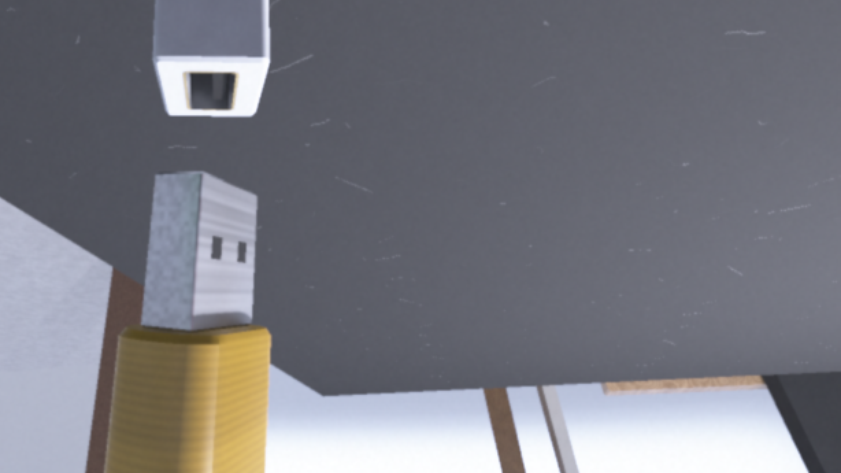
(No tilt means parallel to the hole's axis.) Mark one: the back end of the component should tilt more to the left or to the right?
right
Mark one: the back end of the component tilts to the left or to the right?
left
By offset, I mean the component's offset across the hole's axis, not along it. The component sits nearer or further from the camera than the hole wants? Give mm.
Nearer, 5.2 mm.
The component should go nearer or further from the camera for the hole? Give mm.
Further, 5.2 mm.
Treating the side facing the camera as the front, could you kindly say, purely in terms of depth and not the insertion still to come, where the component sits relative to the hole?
In front of it
